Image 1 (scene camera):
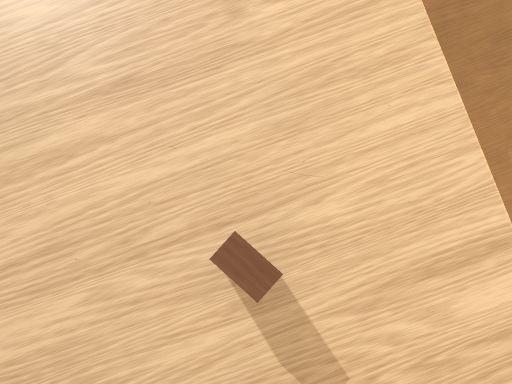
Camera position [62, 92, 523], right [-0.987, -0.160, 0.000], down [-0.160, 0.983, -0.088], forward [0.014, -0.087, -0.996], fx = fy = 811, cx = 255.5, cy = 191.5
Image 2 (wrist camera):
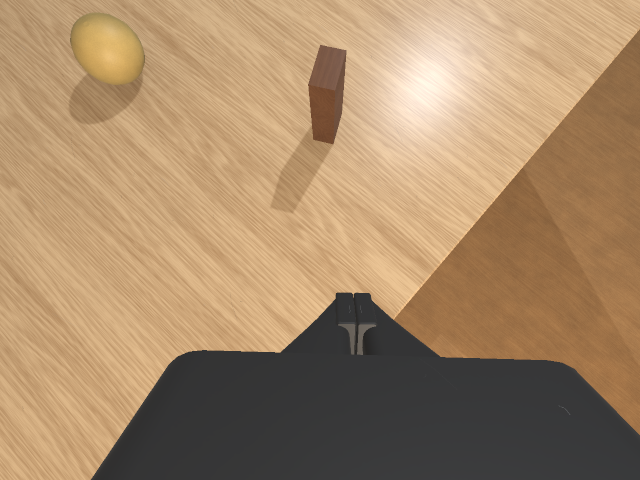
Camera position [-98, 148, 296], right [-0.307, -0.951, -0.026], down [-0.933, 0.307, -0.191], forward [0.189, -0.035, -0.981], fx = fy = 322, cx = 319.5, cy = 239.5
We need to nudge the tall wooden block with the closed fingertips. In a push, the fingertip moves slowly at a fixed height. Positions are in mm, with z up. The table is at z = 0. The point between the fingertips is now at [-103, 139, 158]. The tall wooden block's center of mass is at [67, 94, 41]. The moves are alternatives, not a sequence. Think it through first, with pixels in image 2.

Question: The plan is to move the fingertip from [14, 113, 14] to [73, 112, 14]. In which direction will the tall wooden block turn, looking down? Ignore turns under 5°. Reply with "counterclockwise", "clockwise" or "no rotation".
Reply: Center of mass: [327, 101]
Path: [326, 174] to [308, 119]
Looking along the push, its line passes 18 mm left of the center of mass.
Pushing on the left turns it clockwise.
Answer: clockwise

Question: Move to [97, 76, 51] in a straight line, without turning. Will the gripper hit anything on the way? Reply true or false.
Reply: Path of the gripper's tip: [352, 309] to [337, 58]
Height above the table: 158 mm to 51 mm
After 172 mm, a finger hits the tall wooden block at [335, 90].
Answer: true
